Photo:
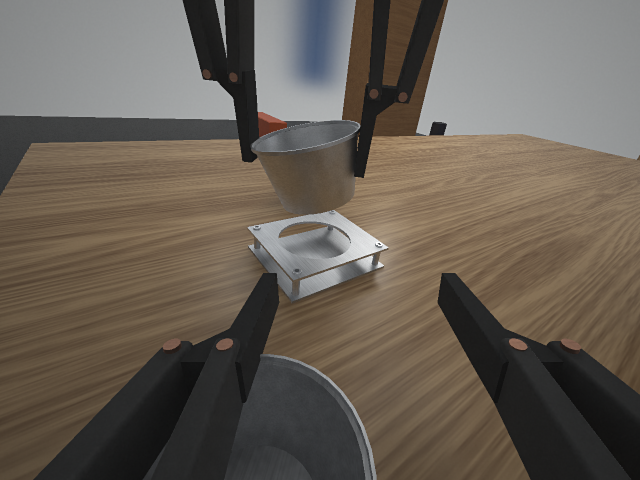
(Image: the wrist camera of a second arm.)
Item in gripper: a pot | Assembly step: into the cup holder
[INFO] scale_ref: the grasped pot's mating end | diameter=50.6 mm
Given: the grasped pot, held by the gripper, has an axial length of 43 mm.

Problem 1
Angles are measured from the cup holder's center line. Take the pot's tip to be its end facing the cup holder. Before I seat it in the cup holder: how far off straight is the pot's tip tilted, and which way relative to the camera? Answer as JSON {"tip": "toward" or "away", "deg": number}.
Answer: {"tip": "away", "deg": 2}

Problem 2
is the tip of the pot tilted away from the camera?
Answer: yes

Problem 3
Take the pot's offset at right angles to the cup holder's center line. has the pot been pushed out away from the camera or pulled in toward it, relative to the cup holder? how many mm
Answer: pulled in toward the camera, 3.3 mm

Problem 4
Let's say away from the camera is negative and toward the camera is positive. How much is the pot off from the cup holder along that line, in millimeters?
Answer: +3.3 mm

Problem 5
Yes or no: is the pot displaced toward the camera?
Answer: Yes

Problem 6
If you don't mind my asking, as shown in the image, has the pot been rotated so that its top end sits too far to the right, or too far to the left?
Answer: Its top end sits 16° too far to the left.
